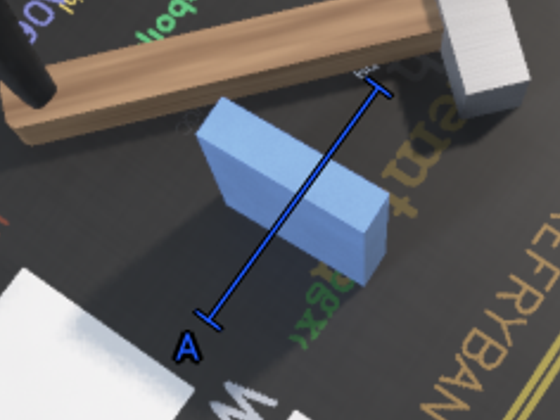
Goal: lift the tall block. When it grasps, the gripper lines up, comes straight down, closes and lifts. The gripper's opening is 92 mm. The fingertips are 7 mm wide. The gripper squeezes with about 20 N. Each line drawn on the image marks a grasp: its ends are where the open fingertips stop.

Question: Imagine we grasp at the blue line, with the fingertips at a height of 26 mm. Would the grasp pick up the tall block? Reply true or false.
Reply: true
